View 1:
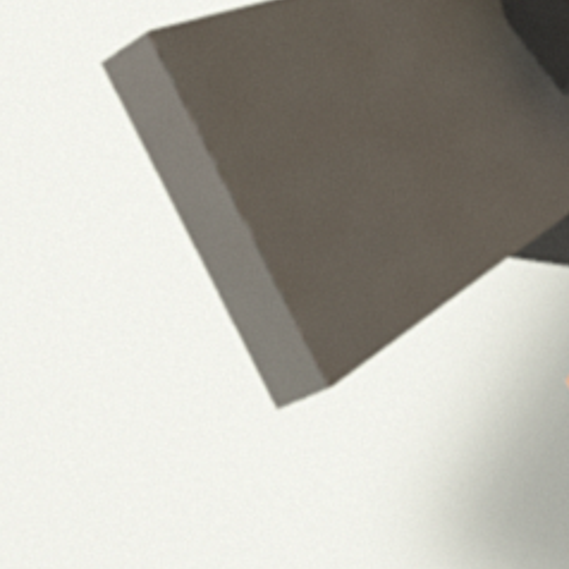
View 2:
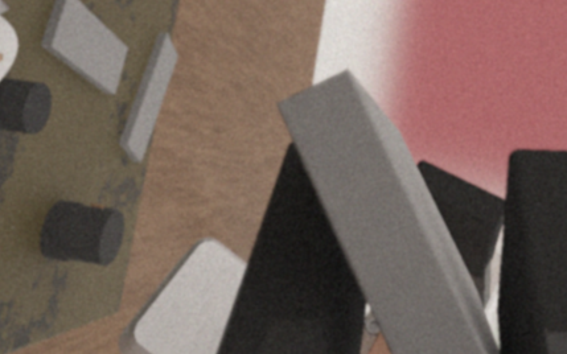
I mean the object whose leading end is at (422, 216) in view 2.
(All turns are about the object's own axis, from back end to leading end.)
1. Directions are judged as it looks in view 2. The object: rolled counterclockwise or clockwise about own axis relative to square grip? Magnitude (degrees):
counterclockwise, 28 degrees
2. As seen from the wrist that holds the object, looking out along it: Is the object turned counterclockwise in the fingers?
yes
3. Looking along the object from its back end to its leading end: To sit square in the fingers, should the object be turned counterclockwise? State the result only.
no
